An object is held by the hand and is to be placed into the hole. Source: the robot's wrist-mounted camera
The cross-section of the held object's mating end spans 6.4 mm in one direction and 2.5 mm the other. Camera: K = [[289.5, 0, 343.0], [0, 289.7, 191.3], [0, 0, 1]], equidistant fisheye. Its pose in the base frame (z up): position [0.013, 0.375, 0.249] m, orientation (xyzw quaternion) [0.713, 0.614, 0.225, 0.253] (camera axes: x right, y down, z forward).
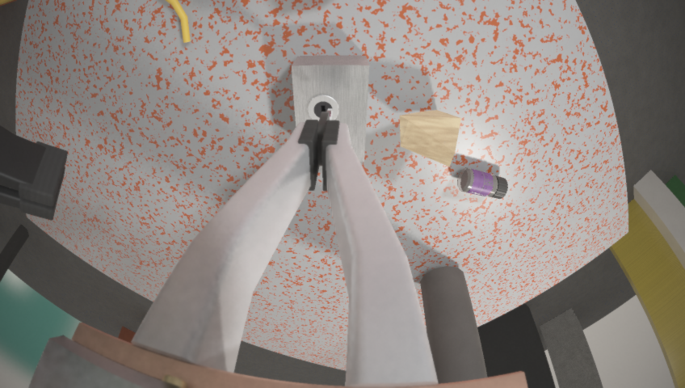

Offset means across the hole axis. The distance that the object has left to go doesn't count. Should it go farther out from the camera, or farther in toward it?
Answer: Farther out from the camera, 7.3 mm.

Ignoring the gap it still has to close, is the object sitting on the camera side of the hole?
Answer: Yes

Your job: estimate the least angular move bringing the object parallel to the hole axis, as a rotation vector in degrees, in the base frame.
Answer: [-3, 2, 0]

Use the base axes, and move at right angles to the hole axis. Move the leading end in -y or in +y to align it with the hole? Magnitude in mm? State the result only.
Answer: 6.3 mm -y

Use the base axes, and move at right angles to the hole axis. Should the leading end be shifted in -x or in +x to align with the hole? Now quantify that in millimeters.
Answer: 5.9 mm +x

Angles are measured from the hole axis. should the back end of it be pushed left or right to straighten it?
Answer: right

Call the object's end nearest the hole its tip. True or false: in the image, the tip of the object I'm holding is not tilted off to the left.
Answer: True

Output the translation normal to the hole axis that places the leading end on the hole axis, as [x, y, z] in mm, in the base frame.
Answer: [5.9, -6.3, 0.0]

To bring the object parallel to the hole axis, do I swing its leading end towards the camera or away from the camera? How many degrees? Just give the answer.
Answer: 1° towards

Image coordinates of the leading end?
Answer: (330,110)

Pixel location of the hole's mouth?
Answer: (323,110)

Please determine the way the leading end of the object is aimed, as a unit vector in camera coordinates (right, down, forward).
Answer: [0.04, -0.61, 0.79]

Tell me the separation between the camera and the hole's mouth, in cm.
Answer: 19.2 cm

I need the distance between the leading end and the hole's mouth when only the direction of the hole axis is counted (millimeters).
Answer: 15.7

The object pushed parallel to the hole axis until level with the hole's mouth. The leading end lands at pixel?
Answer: (331,100)

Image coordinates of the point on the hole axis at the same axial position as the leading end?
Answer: (321,120)
